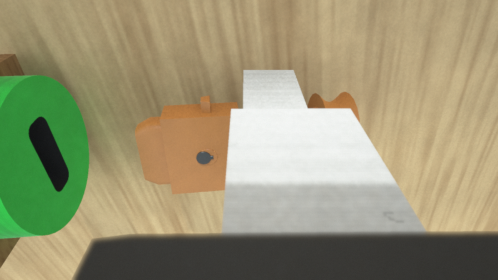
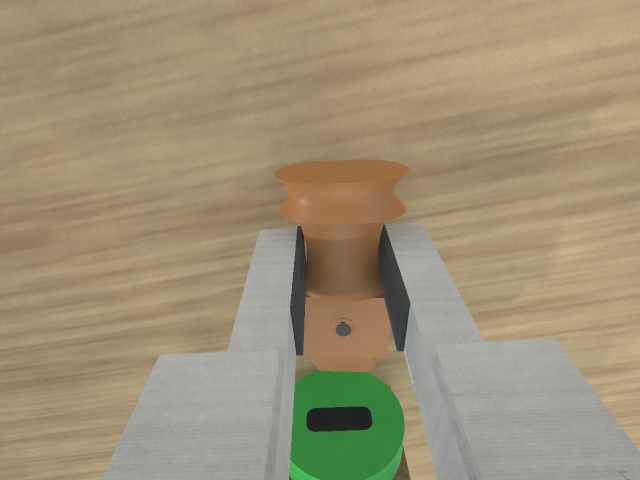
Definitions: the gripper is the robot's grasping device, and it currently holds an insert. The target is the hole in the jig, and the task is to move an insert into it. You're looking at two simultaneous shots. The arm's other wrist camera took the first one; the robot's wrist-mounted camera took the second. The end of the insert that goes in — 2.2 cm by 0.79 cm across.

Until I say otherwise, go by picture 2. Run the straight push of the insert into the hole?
No. Turn the insert 5° counterclockwise, as seen from its tail end. Move the insert 2.4 mm left and 2.5 mm to the near side. Then guide it straight in.

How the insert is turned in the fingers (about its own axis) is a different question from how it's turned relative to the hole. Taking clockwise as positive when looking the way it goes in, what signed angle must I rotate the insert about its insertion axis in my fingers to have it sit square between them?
-5°
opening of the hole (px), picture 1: [50, 155]
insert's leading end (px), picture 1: [142, 152]
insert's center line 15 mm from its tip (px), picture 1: [191, 149]
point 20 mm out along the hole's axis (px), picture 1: [121, 152]
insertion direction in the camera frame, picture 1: [-1.00, 0.05, -0.08]
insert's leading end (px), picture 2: [344, 363]
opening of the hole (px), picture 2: [339, 418]
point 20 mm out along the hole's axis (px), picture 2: [337, 380]
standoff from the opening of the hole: 25.0 mm
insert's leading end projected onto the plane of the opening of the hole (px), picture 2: [345, 412]
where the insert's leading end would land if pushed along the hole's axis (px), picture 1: [57, 157]
